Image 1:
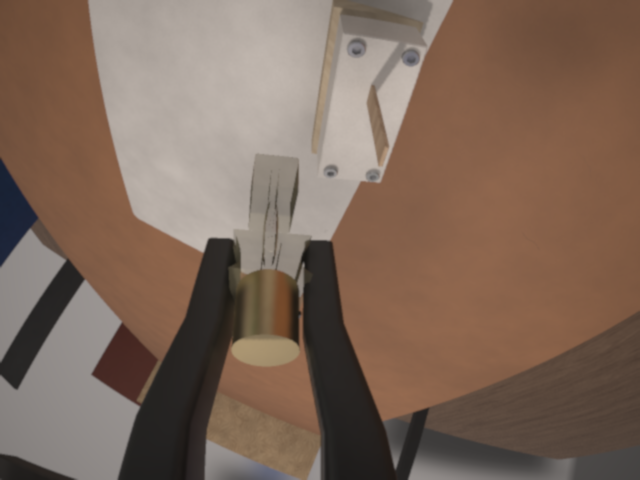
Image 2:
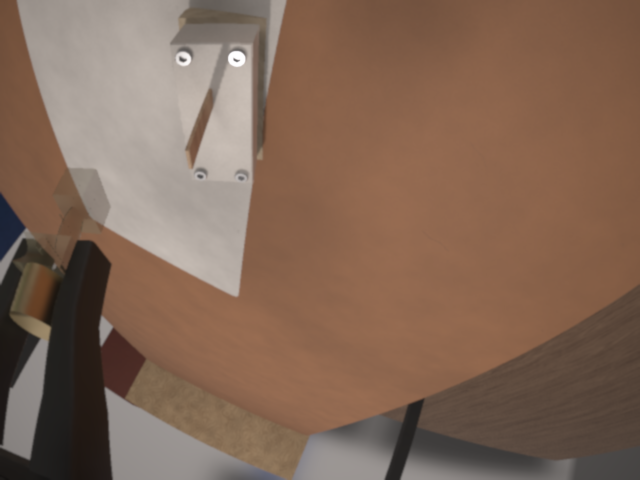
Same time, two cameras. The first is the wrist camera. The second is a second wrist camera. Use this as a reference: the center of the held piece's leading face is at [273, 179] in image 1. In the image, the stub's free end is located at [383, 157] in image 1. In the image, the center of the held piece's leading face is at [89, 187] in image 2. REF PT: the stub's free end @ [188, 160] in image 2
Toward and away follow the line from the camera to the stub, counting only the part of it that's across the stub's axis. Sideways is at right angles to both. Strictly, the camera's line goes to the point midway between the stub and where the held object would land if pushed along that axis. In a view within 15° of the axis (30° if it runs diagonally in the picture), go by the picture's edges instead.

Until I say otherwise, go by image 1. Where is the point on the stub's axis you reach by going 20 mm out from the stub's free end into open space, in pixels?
[393, 206]
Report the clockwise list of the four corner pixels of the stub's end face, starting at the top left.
[385, 146], [389, 147], [382, 167], [378, 167]
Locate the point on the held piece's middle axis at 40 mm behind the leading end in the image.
[266, 312]
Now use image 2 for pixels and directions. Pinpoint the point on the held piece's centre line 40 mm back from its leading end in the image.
[47, 298]
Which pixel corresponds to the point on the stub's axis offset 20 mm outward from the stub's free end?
[174, 207]
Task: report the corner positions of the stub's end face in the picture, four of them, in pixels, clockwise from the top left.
[184, 150], [188, 150], [192, 169], [188, 169]
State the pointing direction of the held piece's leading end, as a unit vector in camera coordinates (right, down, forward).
[-0.03, -0.83, 0.56]
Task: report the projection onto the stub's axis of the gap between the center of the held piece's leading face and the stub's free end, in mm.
12 mm
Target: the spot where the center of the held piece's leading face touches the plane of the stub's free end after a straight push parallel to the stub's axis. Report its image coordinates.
[101, 162]
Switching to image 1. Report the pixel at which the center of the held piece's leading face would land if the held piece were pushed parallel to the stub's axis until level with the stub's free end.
[276, 151]
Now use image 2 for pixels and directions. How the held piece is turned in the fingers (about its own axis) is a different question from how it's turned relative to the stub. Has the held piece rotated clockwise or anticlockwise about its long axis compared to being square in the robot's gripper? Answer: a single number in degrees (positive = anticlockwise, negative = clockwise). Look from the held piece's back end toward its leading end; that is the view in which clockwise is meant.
-9
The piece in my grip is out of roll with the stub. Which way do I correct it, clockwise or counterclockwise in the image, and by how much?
Counterclockwise, by 4°.
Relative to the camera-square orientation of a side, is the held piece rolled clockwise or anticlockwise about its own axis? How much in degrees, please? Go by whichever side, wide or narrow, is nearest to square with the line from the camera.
anticlockwise, 34 degrees
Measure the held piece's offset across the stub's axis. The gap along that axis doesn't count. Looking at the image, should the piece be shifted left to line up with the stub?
No
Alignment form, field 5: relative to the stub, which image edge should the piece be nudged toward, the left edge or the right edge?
Right edge
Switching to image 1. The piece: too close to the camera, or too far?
Too close
